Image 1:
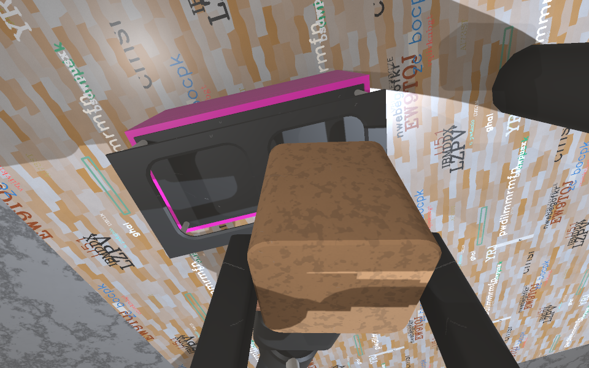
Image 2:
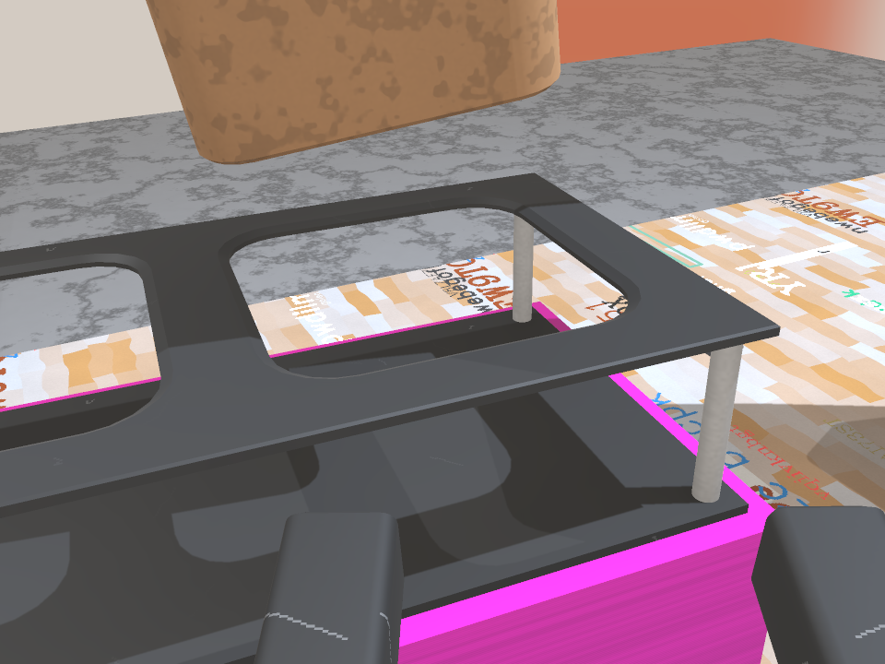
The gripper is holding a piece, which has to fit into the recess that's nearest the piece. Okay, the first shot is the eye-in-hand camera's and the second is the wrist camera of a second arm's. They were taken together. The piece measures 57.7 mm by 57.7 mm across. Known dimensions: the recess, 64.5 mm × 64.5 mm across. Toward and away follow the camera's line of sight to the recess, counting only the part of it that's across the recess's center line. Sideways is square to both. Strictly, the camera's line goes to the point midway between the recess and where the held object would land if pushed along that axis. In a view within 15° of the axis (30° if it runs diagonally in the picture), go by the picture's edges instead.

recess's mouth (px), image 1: x=322, y=168
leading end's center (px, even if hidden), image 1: x=324, y=188
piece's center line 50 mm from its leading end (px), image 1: x=334, y=265
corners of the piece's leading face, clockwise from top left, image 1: x=269, y=144, x=384, y=141, x=368, y=223, x=279, y=224
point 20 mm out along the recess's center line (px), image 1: x=329, y=181
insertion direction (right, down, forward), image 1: [-0.12, -0.46, 0.88]
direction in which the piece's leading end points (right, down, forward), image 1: [0.03, -0.59, 0.81]
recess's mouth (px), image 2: x=415, y=268
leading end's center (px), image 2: x=361, y=67
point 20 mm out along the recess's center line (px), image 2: x=411, y=166
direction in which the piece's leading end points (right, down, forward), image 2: [0.14, 0.78, 0.61]
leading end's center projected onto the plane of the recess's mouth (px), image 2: x=374, y=261
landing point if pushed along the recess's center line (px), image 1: x=312, y=163
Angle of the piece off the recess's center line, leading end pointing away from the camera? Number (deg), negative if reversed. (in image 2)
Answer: 10
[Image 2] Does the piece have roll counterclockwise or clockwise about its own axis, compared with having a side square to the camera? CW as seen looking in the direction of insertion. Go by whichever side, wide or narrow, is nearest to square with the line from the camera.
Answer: counterclockwise
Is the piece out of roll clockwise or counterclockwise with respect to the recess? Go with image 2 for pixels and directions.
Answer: clockwise
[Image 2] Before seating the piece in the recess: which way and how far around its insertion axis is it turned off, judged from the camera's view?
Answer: clockwise 9°
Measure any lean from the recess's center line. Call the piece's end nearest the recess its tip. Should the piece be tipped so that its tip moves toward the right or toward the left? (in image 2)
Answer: Its tip should move toward the left.
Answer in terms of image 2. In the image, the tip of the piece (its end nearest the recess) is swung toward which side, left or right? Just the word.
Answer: right
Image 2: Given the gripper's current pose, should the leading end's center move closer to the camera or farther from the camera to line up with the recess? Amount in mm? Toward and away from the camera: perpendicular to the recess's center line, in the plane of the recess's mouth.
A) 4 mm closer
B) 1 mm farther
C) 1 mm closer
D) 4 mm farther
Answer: A
